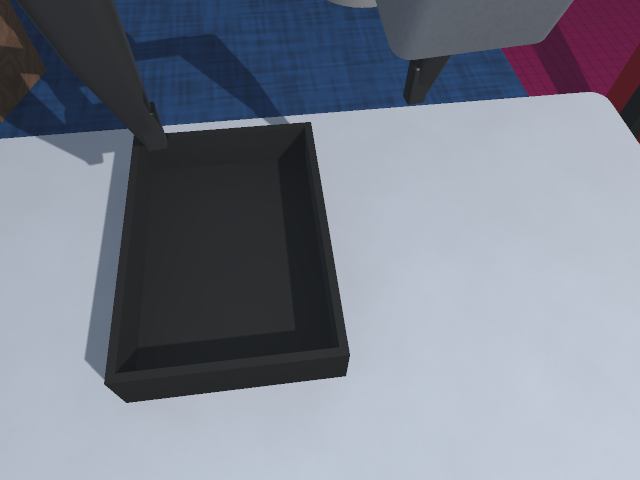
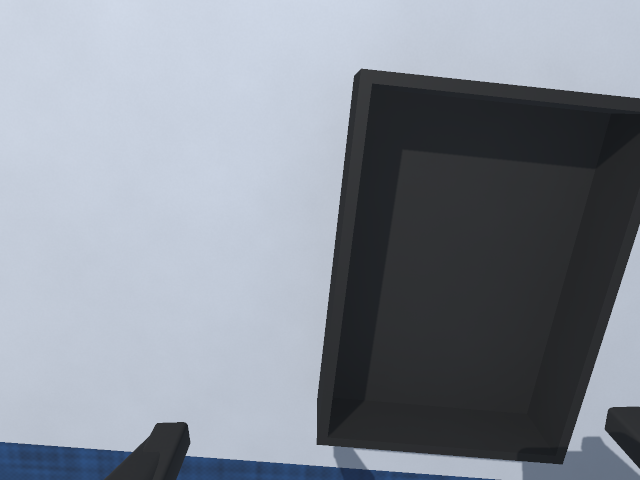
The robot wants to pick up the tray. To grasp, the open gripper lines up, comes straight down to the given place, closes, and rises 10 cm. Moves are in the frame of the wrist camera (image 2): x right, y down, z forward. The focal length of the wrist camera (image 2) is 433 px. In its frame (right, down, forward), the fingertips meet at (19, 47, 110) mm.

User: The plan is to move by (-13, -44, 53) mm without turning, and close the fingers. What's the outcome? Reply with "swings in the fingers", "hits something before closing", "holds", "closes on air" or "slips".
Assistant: holds

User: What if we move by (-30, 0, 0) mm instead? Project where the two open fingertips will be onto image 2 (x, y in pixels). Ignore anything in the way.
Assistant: (71, 432) and (485, 418)
